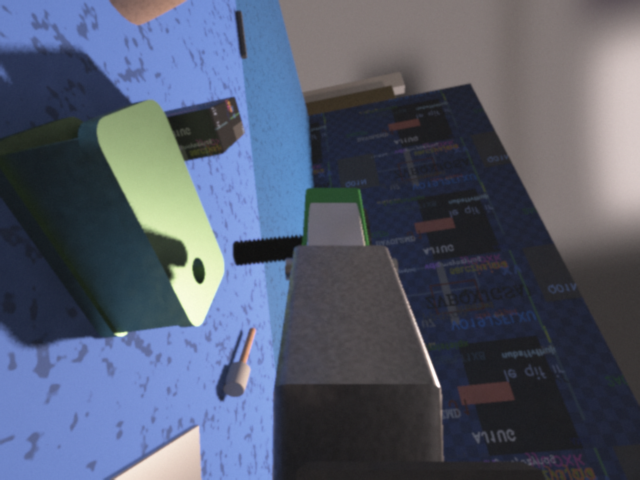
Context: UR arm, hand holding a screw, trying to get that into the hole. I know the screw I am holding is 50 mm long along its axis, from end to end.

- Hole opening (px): x=198, y=270
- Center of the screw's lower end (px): x=235, y=253
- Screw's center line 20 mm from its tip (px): x=288, y=248
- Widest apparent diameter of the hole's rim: 27 px
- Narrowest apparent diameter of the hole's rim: 13 px
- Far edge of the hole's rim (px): x=205, y=269
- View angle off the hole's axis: 63.7°
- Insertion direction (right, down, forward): [-0.98, 0.15, 0.12]
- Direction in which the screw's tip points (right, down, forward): [-0.99, 0.10, 0.03]
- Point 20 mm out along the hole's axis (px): x=249, y=263
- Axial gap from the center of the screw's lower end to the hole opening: 15.0 mm
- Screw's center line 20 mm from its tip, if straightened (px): x=287, y=245
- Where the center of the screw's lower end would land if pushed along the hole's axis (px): x=198, y=259
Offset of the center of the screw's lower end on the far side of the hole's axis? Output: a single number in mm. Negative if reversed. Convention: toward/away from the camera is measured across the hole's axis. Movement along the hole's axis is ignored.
0.9
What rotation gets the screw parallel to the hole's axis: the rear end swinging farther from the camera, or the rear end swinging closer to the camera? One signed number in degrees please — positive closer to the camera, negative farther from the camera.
5.5
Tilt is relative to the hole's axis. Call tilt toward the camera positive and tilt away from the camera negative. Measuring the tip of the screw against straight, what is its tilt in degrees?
+5.5°
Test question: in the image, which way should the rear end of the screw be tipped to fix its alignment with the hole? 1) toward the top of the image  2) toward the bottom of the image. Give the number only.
1
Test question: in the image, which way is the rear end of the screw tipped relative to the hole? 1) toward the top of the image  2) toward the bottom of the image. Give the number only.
2
